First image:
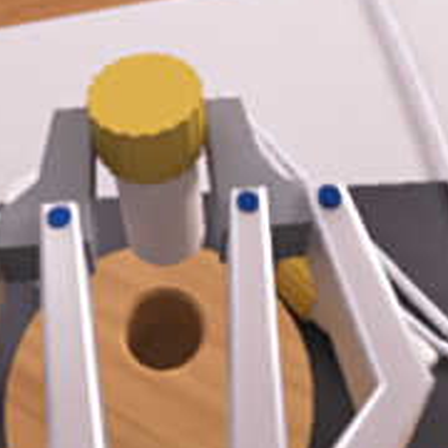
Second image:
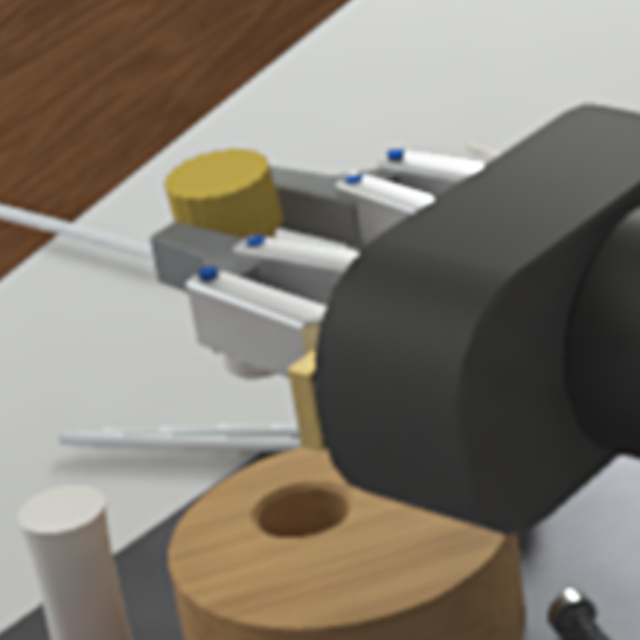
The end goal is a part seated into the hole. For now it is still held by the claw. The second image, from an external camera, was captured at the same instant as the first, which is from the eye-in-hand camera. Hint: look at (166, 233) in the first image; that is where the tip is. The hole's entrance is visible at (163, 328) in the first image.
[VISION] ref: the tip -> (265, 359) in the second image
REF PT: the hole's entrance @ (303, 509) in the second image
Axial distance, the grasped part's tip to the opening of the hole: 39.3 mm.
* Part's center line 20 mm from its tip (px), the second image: (246, 286)
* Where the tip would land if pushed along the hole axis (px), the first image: (169, 309)
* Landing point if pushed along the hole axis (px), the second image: (290, 500)
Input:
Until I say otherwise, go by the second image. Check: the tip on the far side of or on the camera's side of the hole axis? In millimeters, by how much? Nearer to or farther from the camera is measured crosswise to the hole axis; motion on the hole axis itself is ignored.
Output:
5.2 mm to the far side
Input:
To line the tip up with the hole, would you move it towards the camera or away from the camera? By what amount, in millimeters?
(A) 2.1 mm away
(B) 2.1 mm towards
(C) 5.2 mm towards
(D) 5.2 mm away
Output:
C
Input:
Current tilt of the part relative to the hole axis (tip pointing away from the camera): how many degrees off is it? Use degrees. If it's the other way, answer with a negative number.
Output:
1
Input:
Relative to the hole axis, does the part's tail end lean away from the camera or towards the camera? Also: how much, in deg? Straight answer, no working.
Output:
1 deg towards
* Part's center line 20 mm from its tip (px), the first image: (158, 183)
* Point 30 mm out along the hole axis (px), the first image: (160, 273)
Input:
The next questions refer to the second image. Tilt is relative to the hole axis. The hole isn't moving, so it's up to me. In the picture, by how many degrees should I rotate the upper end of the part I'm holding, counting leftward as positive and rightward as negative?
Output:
-4°
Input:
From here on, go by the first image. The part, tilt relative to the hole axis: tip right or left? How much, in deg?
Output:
4 deg right
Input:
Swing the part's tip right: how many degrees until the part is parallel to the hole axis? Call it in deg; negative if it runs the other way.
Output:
-4
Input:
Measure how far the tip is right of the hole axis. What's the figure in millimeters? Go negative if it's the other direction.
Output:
1.8
